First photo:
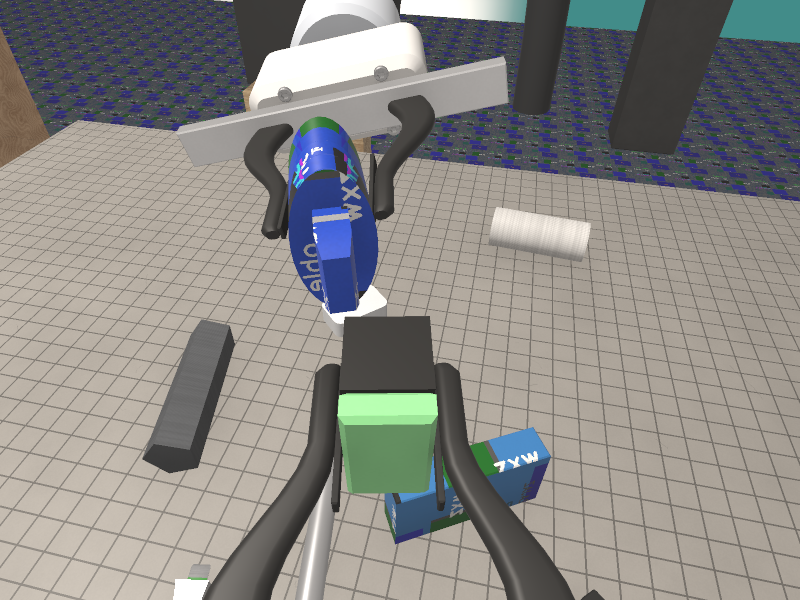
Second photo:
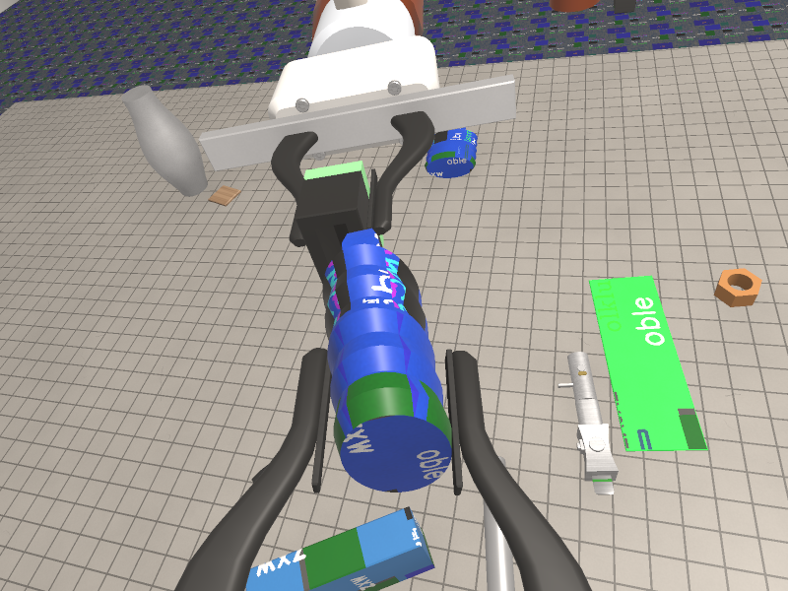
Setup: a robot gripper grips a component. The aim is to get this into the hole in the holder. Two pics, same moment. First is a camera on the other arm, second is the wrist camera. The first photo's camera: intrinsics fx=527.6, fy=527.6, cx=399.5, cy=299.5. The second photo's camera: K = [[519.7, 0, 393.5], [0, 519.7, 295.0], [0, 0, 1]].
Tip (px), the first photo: (339, 286)
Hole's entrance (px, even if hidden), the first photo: (387, 360)
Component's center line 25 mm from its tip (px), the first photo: (332, 227)
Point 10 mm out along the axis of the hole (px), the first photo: (387, 325)
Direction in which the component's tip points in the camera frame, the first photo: [0.16, 0.63, -0.76]
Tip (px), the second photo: (365, 252)
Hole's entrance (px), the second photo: (340, 255)
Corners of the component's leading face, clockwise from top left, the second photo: (347, 233), (372, 228), (383, 269), (360, 274)
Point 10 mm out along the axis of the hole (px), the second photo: (337, 280)
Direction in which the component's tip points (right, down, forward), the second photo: [-0.15, -0.77, 0.62]
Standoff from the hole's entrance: 13 mm
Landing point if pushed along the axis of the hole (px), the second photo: (368, 220)
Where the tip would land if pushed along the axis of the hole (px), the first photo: (336, 330)

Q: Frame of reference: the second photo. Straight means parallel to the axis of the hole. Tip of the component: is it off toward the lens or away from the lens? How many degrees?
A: Toward the lens, 4°

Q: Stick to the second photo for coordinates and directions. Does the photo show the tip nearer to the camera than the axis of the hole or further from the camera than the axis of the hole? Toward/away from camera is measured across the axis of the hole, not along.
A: Nearer

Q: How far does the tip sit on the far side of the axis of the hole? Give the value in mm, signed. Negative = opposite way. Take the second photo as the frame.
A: -13

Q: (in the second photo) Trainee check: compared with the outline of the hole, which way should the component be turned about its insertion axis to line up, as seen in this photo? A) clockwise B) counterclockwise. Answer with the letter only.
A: B

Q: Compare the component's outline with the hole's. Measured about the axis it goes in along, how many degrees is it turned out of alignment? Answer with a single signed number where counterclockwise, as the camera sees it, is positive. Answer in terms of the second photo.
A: -2 degrees

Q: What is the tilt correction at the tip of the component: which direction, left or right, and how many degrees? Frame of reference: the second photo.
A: Right, 10°

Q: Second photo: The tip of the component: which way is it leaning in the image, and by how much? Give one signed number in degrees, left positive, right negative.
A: 10°

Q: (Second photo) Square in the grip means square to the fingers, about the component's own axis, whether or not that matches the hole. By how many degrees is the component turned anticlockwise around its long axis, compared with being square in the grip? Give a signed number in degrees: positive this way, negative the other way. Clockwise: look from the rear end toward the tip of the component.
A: 10

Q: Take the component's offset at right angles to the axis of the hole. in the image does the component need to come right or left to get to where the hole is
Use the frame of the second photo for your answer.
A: left

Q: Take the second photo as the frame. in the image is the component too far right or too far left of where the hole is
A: too far right
